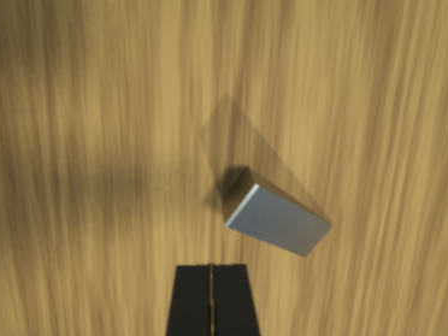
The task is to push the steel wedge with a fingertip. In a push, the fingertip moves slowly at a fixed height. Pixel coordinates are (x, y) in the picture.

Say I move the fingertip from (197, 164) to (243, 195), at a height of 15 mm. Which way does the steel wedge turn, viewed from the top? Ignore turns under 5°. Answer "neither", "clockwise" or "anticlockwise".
neither
